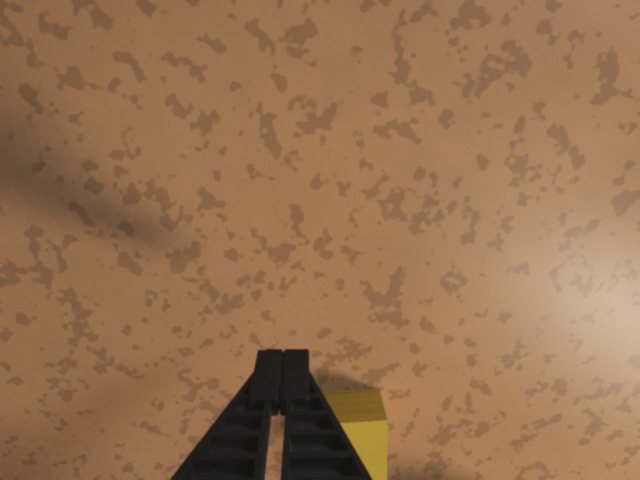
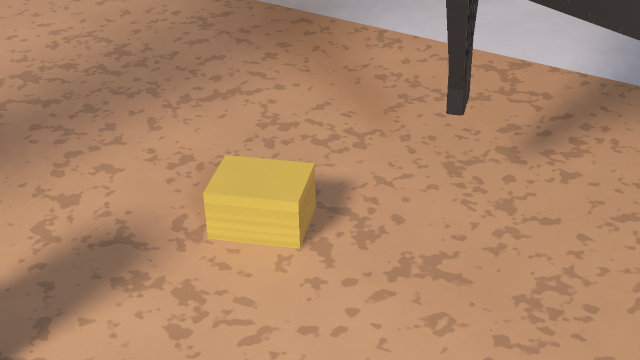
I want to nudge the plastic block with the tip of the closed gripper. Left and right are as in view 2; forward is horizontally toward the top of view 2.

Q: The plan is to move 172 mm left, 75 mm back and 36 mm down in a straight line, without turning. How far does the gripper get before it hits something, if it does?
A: All the way
